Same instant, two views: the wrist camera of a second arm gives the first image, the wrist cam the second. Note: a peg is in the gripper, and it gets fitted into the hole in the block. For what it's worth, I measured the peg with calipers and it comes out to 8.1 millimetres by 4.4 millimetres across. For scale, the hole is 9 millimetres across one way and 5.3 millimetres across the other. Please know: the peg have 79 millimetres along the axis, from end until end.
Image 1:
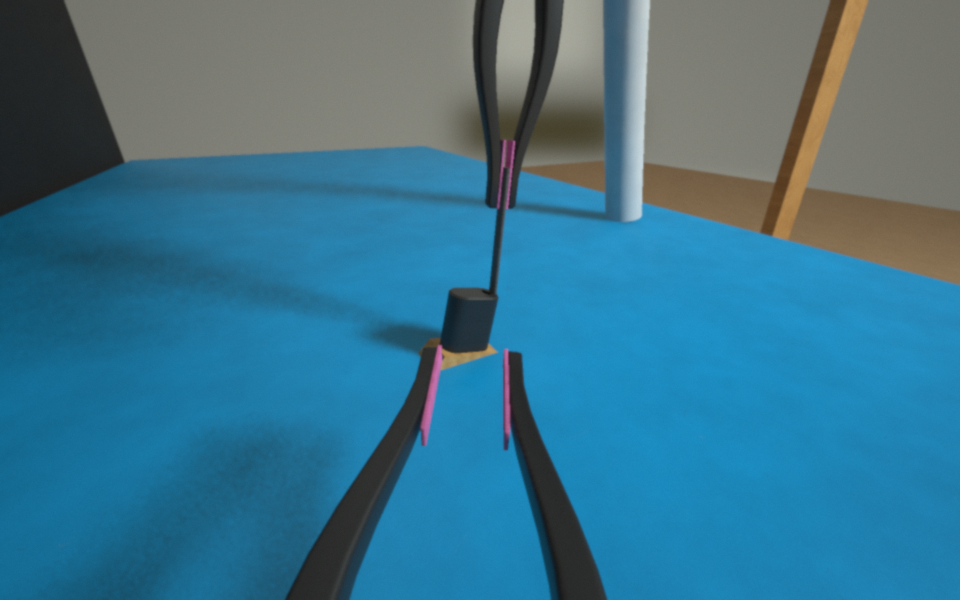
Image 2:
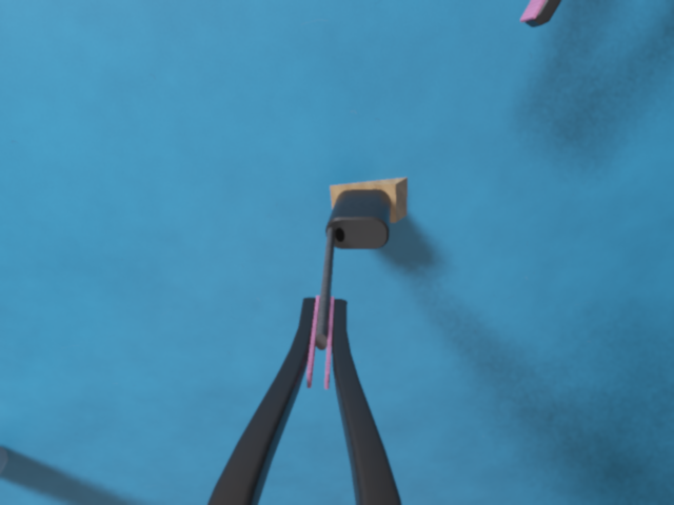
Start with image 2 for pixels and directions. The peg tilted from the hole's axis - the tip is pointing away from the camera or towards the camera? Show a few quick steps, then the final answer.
If it were straight, the peg would be seen about 31° from end-on
It's seen about 29° from end-on
Its rear end leans 31 - 29 = 2° towards the camera, so its tip points away from the camera
Final answer: Away

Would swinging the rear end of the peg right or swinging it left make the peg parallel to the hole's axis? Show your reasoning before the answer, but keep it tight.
Tip at (331, 233)
50 mm back along its center line: (325, 291)
If it were straight, that would be at (311, 291)
The difference has a component of 13.6 px right
At about 2.4 px/mm, that's 13.6 / 2.4 = 5.7 mm
Its rear end leans asin(5.7 / 50) = 7° that way, so its tip points left
Final answer: Left

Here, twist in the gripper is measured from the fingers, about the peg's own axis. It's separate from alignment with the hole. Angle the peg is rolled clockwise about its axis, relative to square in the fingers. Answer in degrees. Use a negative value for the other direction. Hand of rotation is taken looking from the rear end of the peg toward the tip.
-3
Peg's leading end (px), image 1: (492, 292)
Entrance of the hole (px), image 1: (486, 292)
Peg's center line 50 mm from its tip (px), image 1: (500, 216)
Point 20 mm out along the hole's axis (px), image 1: (492, 263)
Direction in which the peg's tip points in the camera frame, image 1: [-0.09, 0.92, 0.39]
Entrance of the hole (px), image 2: (339, 234)
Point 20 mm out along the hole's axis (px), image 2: (334, 254)
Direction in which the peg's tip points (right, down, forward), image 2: [0.03, -0.52, 0.85]
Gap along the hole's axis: 0.4 mm
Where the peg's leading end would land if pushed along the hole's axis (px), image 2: (331, 233)
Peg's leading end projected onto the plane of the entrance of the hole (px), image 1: (492, 292)
